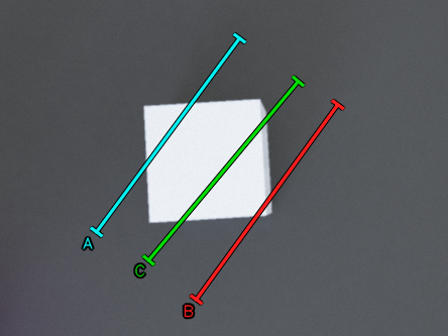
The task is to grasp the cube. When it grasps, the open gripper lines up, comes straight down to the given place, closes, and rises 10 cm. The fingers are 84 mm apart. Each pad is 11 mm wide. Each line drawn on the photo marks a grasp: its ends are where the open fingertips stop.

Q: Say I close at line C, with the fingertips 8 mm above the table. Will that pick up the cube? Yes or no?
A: Yes
